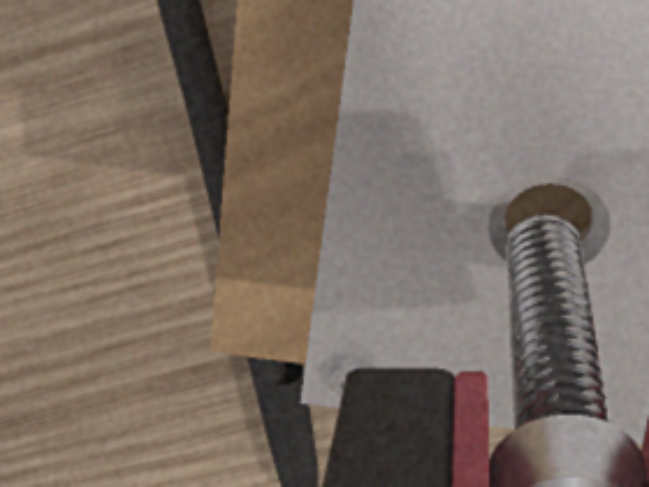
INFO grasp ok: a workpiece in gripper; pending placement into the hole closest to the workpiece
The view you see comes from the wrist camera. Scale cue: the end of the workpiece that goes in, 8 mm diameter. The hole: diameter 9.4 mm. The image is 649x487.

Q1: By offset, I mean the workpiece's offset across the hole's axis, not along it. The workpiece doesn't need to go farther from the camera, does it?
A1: No, it doesn't.

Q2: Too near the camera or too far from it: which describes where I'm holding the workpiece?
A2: Too far from it.

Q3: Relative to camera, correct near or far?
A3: Near

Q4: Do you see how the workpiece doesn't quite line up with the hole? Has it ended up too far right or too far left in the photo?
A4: It's ended up too far left.

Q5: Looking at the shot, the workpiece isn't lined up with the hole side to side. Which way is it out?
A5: Left
